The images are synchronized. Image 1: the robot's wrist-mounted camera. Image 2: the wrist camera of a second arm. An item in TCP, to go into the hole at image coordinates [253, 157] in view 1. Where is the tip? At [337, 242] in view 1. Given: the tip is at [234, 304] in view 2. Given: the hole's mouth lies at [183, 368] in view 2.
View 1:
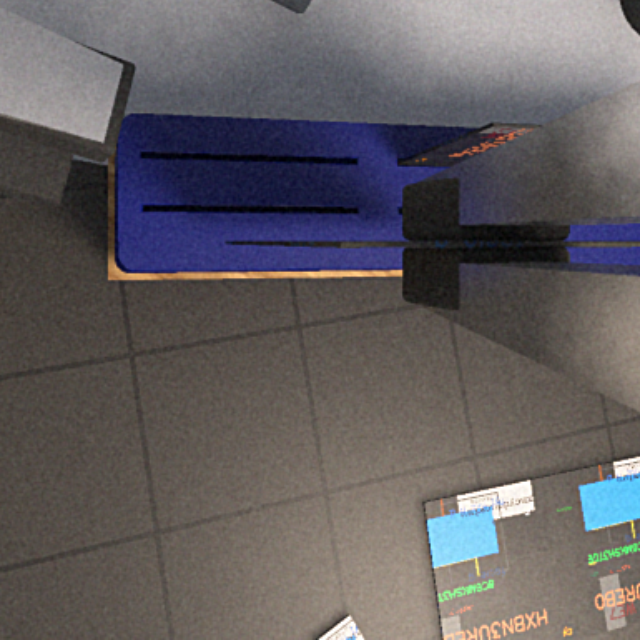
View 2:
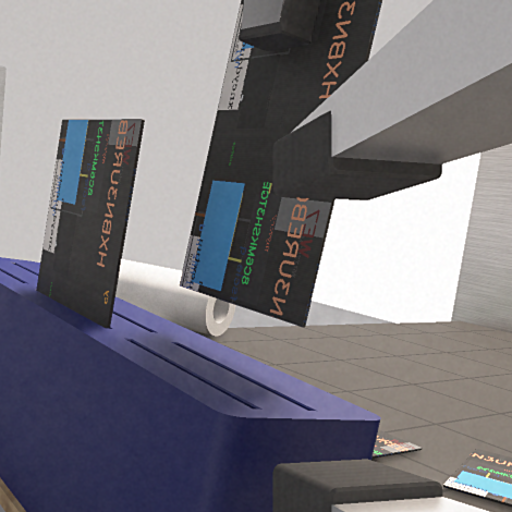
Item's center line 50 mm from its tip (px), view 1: [421, 243]
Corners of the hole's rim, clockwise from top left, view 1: [144, 151], [354, 157], [354, 163], [145, 158]
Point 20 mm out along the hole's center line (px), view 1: [270, 144]
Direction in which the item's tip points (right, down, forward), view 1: [-0.29, 0.00, 0.96]
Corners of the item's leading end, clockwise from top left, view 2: [181, 286], [184, 287], [301, 326], [297, 326]
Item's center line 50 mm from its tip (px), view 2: [281, 95]
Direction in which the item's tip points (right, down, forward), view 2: [-0.21, 0.97, 0.11]
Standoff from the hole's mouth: 12.3 mm
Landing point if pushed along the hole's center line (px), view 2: [225, 354]
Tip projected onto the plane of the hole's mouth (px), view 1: [323, 244]
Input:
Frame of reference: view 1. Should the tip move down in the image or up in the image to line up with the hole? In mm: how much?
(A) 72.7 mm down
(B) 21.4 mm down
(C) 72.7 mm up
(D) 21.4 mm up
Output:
D
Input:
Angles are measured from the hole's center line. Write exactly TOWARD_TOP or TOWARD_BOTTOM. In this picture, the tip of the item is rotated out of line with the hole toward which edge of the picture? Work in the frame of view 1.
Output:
TOWARD_TOP
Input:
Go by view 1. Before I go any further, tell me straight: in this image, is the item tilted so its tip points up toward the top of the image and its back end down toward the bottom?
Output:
Yes
